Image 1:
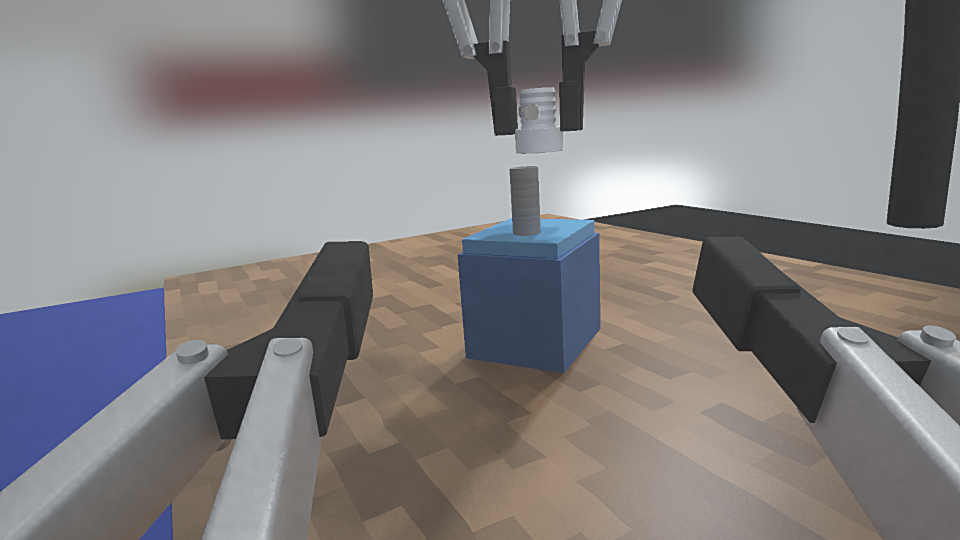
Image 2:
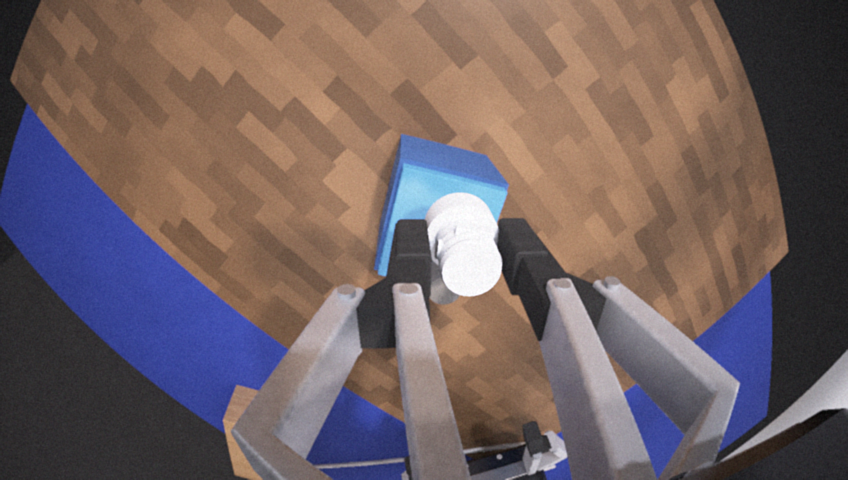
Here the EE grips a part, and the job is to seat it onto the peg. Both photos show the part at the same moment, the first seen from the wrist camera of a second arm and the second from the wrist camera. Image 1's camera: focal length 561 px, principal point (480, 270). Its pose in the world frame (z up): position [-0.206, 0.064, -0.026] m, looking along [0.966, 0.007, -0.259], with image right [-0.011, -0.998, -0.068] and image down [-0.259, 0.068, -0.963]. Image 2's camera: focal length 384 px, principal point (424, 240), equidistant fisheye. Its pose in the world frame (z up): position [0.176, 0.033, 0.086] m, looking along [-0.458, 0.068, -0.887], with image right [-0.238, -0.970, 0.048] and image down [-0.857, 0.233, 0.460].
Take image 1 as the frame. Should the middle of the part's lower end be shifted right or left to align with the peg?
left
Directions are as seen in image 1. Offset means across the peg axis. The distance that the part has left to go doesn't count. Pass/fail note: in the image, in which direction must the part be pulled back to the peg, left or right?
Left
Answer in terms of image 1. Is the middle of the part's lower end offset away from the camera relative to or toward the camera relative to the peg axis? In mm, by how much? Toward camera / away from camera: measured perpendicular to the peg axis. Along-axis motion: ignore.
away, 33.3 mm
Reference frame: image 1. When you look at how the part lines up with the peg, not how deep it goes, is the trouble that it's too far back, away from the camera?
Yes
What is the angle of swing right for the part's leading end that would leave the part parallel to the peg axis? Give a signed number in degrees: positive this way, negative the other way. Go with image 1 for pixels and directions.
0
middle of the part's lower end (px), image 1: (539, 151)
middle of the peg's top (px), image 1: (523, 167)
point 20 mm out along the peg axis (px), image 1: (521, 126)
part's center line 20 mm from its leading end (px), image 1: (538, 114)
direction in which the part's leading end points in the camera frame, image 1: [0.07, 0.96, 0.26]
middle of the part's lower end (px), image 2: (458, 224)
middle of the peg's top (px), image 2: (444, 291)
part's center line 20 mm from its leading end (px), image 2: (465, 250)
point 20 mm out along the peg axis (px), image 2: (449, 320)
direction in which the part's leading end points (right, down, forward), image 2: [-0.05, -0.46, 0.89]
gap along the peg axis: 5.4 mm
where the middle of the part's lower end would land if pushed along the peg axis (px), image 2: (456, 219)
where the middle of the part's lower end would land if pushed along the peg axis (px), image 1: (539, 161)
